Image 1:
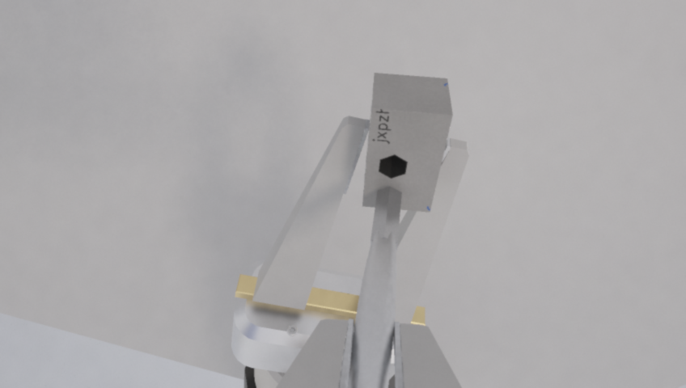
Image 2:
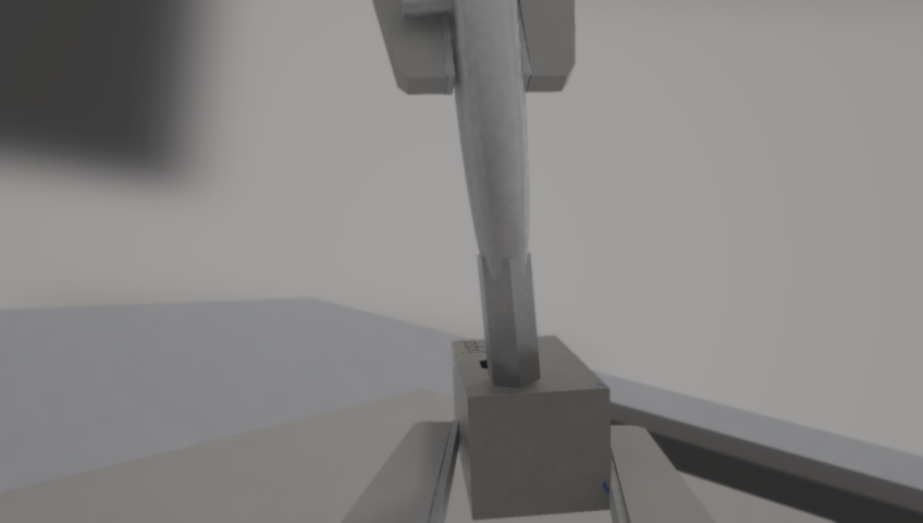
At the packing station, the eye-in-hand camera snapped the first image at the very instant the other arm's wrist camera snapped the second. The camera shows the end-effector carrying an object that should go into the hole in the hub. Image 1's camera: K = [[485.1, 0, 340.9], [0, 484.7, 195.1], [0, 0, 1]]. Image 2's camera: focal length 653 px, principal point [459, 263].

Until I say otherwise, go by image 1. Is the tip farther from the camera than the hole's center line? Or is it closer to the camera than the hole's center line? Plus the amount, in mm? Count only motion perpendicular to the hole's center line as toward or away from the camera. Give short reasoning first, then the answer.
Image 1: tip at [389, 195], hole at [392, 166]
Image 2: tip at [514, 378], hole at [503, 363]
Let g be the gap along the axis, d the offset away from image 1's camera, and s the offset to the right in image 1
s ≈ -0.9 mm
In image 1 it looks 8.5 mm out along the axis: 0.64 g + 0.77 d = 8.5
In image 2 it looks -2.3 mm out along the axis: 0.97 g - 0.25 d + 0.06 s = -2.3
Solving: g = 0.4 mm, d = 10.7 mm
=> Farther, 10.7 mm

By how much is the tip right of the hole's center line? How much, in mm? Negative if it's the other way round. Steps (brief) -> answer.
Tip at [389, 195], hole at [392, 166]
Gap along the axis ≈ 0.5 mm
Pushed straight in, it lands at [389, 194]
Its miss has a component of 3.1 px left
Scale that way ≈ 3.49 px/mm
Offset = 3.1 / 3.49 = 0.9 mm
=> -0.9

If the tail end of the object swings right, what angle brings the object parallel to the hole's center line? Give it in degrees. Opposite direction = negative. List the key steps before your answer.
Tip at [389, 195]
50 mm back along its center line: [371, 354]
If it were straight, that would be at [386, 350]
The difference has a component of 15.3 px left
At about 4.51 px/mm, that's 15.3 / 4.51 = 3.4 mm
Its tail end leans asin(3.4 / 50) = 4° that way, so its tip points right
=> +4

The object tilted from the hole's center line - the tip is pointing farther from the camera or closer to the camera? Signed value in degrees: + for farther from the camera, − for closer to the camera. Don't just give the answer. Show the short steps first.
If it were straight, the object would be seen about 43° from end-on
It's seen about 46° from end-on
Its tail end leans 46 - 43 = 3° farther from the camera, so its tip points closer to the camera
=> -3

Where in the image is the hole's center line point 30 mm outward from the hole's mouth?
[392, 248]

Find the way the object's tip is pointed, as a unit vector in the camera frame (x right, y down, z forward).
[0.15, -0.71, 0.68]

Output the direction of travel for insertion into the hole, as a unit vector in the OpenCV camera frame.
[0.08, -0.68, 0.73]

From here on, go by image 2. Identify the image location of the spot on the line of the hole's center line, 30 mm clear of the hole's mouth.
[497, 183]

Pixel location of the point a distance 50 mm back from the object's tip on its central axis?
[483, 35]

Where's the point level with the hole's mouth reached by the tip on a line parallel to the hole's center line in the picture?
[514, 381]

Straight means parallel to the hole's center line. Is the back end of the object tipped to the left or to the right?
left

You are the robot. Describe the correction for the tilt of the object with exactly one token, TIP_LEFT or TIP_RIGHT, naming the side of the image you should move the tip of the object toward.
TIP_LEFT
